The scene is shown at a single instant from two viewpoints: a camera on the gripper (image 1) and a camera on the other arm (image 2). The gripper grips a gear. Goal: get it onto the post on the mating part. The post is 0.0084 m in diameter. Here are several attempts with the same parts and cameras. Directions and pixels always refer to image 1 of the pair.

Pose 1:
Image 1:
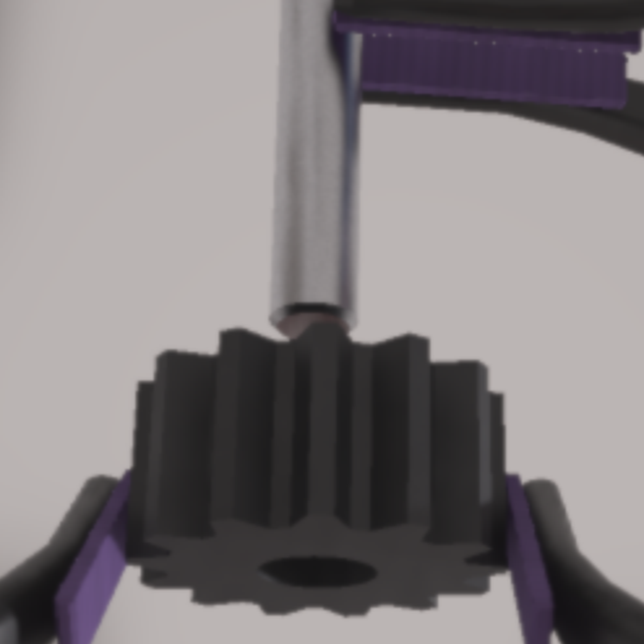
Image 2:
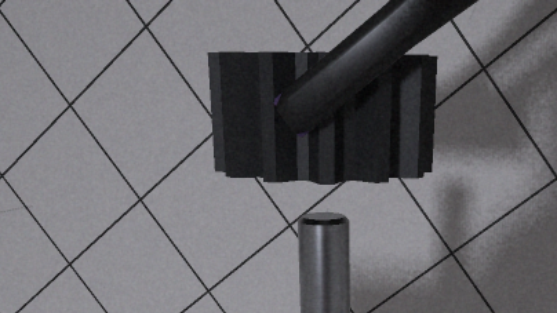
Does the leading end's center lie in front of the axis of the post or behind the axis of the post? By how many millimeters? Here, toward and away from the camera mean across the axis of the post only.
in front, 0.3 mm

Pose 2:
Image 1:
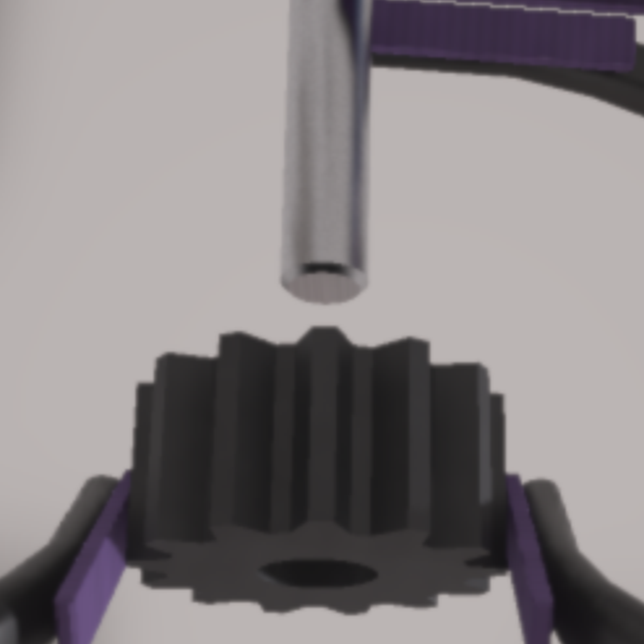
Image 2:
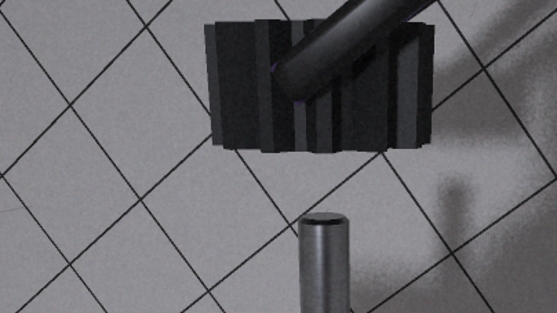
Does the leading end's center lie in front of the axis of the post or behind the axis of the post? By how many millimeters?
0.0 mm

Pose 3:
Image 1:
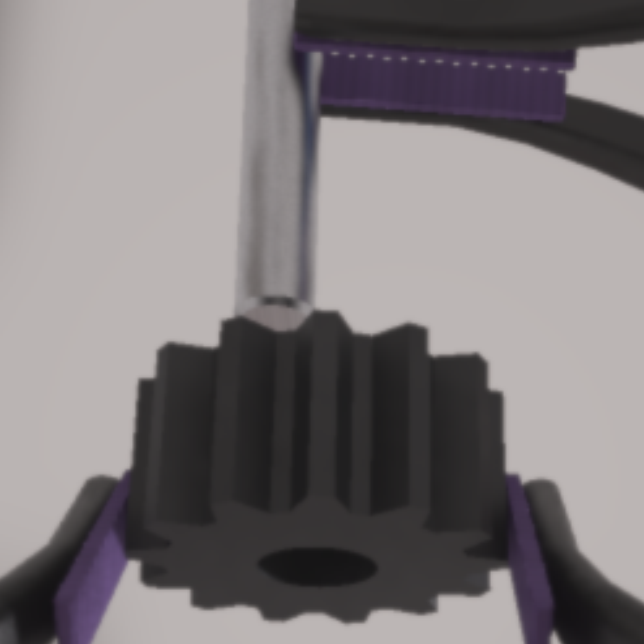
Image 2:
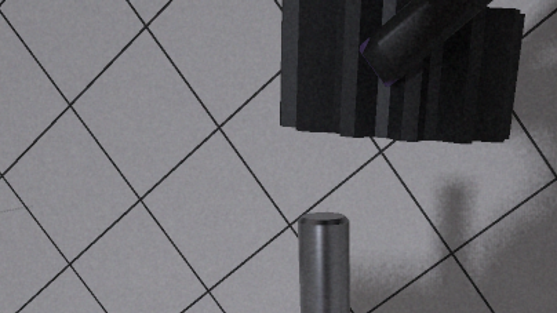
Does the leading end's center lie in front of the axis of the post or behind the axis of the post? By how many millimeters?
in front, 11.3 mm
